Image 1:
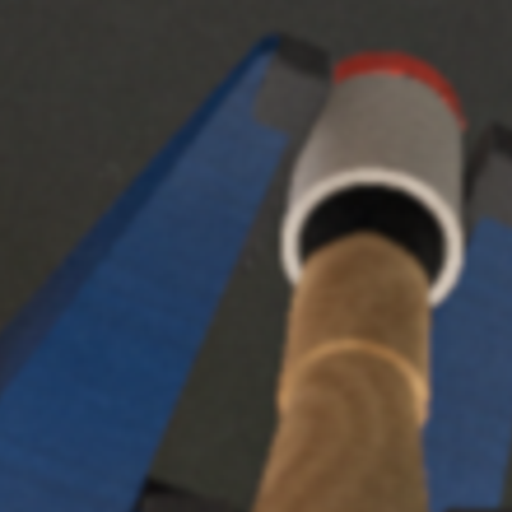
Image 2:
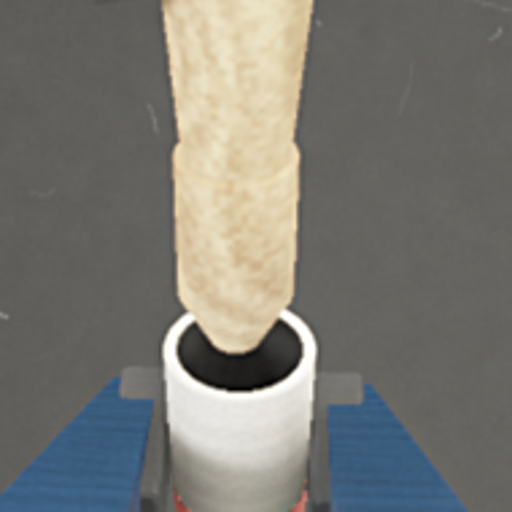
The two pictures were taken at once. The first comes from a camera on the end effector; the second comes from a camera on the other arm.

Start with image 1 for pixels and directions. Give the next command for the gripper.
It's lined up and straight, so slide it straight in.
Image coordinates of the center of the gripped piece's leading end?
[366, 259]
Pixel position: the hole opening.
[372, 249]
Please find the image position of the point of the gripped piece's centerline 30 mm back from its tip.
[350, 438]
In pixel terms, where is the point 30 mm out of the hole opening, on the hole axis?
[356, 424]
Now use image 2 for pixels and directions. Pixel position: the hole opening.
[239, 348]
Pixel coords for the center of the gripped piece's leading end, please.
[235, 335]
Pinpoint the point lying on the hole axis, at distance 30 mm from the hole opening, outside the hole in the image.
[240, 127]
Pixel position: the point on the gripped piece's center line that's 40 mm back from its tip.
[237, 19]
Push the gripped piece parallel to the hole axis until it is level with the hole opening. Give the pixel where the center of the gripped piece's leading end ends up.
[235, 349]
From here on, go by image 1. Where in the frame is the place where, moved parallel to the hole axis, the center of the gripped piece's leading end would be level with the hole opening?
[367, 248]
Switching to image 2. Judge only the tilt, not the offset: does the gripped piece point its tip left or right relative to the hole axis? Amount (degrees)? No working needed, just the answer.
0°
